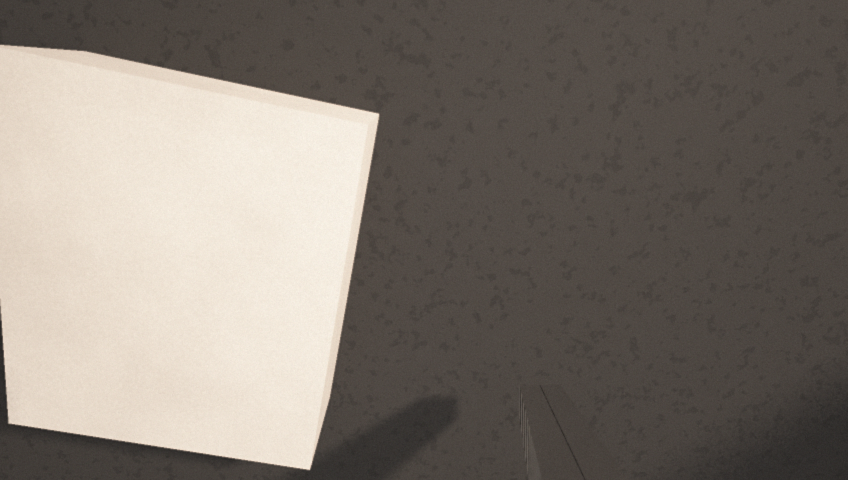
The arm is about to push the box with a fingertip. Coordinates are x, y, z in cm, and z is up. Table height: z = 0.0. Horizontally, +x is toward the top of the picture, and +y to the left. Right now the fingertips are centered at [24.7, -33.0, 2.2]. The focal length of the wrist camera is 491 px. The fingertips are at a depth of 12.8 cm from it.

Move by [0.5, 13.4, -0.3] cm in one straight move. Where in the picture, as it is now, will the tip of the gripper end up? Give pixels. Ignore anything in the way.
[26, 378]

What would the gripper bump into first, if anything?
The box
